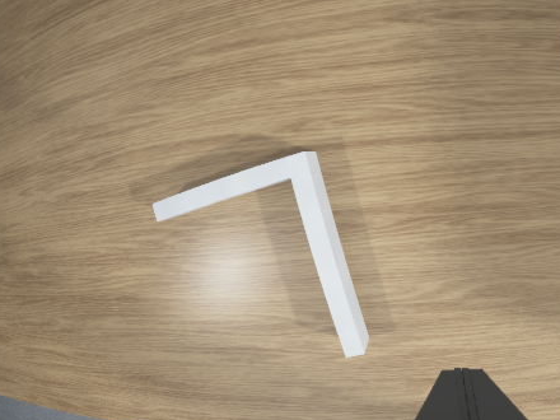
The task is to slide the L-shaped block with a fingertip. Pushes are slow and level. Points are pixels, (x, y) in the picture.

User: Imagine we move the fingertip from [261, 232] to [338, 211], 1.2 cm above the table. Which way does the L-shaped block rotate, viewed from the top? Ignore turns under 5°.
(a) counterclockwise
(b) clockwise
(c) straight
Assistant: c
